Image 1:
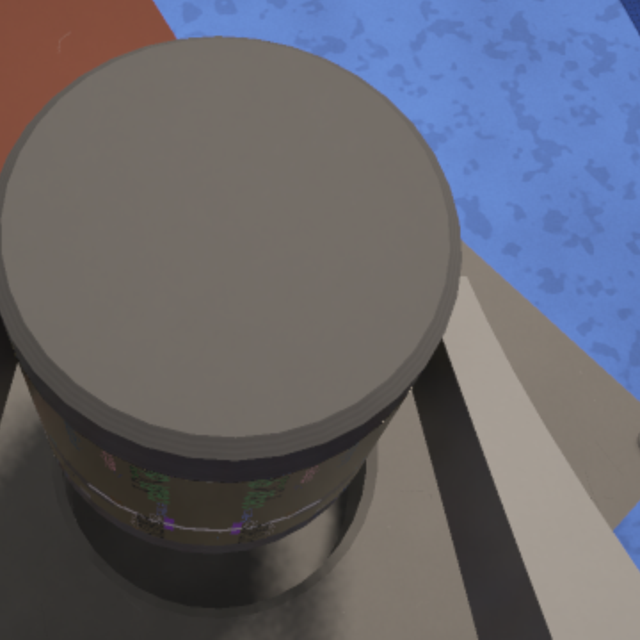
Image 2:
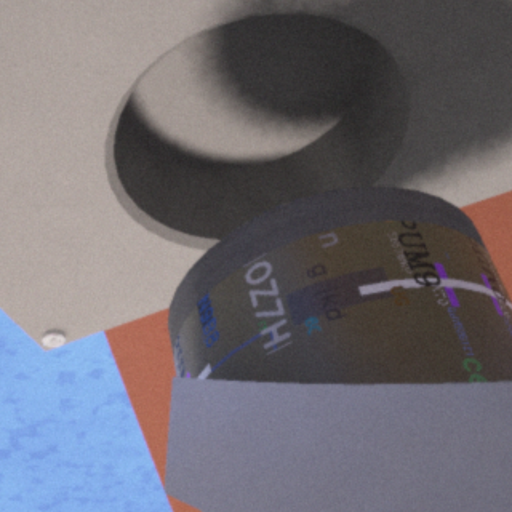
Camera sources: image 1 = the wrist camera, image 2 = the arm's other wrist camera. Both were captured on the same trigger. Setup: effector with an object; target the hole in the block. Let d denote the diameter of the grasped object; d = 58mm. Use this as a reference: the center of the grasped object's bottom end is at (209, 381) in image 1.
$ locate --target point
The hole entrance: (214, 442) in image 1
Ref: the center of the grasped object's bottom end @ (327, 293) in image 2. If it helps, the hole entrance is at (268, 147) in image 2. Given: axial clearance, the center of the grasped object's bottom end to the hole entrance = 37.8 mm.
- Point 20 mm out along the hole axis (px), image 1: (219, 412)
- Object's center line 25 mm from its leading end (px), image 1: (215, 325)
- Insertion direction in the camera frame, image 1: [-0.04, 0.48, 0.88]
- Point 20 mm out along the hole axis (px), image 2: (292, 217)
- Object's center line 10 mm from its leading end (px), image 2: (342, 339)
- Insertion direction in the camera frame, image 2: [-0.18, -0.83, 0.53]
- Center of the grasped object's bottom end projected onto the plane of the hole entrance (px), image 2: (278, 149)
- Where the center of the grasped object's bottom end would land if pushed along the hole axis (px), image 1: (203, 442)
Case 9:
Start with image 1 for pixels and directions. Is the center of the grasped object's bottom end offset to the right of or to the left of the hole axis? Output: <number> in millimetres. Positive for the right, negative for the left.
-2
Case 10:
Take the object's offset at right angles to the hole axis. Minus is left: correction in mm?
2 mm
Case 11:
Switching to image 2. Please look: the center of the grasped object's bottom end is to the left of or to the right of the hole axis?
Right
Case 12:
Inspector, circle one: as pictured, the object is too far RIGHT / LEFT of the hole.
Right
